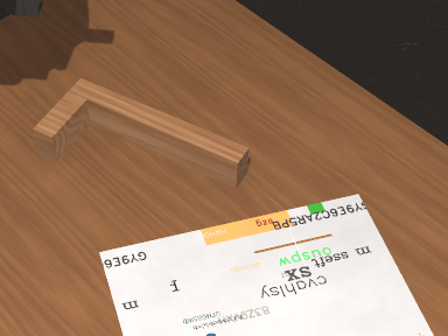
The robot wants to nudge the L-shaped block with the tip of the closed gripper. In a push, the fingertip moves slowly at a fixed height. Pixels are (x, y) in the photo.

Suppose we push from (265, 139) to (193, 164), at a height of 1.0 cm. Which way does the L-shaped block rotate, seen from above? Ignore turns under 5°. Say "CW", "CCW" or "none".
CW
